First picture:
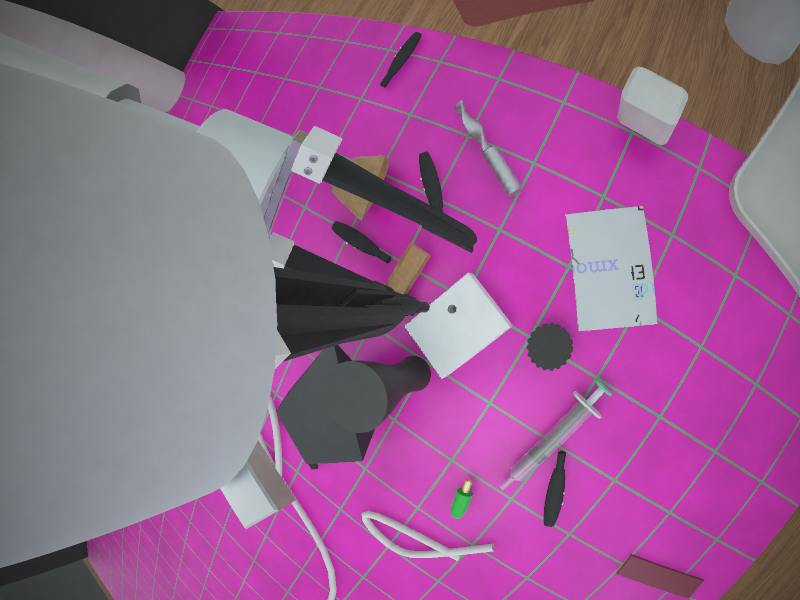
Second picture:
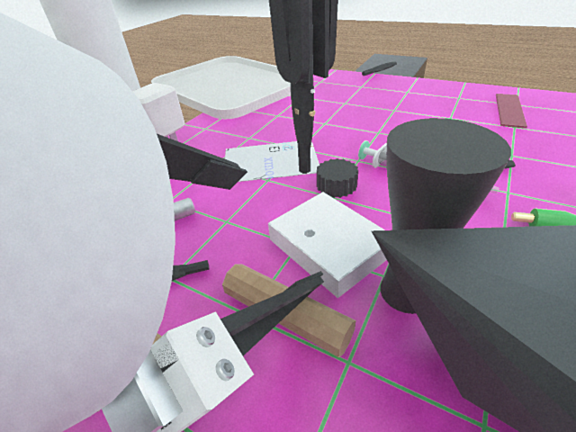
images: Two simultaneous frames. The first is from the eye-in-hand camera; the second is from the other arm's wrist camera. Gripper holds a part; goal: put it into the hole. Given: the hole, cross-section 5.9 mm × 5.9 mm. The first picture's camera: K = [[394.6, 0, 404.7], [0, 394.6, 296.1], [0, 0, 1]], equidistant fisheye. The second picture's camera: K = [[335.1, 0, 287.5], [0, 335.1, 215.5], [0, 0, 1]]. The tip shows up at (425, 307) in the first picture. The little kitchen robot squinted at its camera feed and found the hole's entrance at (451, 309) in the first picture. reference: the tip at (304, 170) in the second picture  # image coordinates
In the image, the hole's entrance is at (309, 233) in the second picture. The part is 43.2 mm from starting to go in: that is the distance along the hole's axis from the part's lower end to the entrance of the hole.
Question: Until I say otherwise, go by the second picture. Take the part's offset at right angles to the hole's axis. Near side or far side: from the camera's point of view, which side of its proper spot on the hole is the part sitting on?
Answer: Near side
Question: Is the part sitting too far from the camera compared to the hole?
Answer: No
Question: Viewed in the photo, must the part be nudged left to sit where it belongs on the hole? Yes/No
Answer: No
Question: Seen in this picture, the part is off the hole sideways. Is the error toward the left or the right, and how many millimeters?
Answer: Toward the left, 1 mm
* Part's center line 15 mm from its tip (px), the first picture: (415, 307)
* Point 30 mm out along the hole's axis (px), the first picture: (437, 309)
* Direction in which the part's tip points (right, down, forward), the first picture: [0.40, 0.02, 0.92]
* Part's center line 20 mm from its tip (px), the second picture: (303, 131)
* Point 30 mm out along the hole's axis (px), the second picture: (308, 189)
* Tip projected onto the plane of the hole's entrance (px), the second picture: (307, 236)
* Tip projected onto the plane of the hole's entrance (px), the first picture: (448, 306)
